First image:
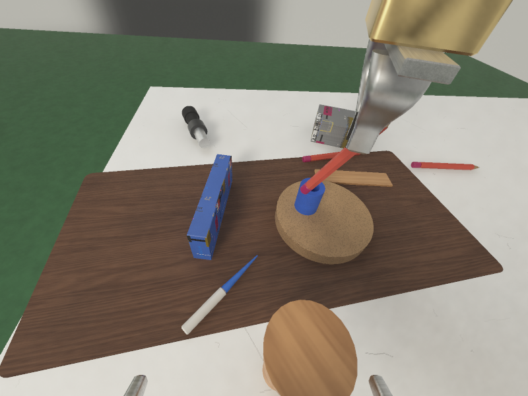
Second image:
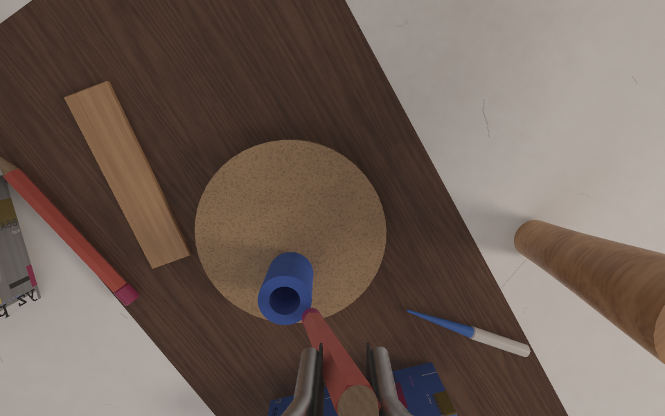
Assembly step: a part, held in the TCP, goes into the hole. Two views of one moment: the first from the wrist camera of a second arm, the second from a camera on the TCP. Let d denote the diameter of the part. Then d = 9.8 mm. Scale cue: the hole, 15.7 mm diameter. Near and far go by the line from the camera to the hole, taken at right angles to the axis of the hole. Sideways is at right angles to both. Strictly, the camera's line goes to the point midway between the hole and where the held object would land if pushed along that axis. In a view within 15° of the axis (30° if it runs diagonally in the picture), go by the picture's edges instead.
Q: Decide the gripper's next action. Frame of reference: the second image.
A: Swing the part's back end 4 degrees left and 22 degrees away from the camera, pivoting on its leading end. Move the part 14 mm left and 6 mm towards the camera. Then push it straight in.
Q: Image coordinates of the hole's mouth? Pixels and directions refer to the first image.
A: [312, 186]
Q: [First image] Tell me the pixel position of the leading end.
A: [303, 190]
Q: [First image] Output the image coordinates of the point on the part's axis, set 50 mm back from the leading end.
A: [334, 164]
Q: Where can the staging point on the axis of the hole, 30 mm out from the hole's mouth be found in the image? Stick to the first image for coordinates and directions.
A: [320, 165]
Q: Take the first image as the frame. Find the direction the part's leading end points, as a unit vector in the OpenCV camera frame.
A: [-0.35, 0.43, 0.83]
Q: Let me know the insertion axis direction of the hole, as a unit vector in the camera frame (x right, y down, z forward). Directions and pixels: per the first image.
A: [-0.07, 0.67, 0.74]
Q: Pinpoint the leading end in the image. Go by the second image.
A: [311, 317]
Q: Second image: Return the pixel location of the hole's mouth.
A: [284, 300]
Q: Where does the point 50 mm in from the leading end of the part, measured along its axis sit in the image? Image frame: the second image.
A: [324, 342]
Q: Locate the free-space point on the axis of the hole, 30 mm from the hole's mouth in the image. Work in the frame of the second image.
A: [276, 336]
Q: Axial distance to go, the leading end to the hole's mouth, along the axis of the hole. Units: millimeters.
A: 3 mm
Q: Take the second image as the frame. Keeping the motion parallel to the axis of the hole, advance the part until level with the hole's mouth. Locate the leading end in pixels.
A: [311, 314]
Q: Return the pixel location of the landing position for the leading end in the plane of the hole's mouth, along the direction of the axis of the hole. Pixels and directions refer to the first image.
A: [303, 192]
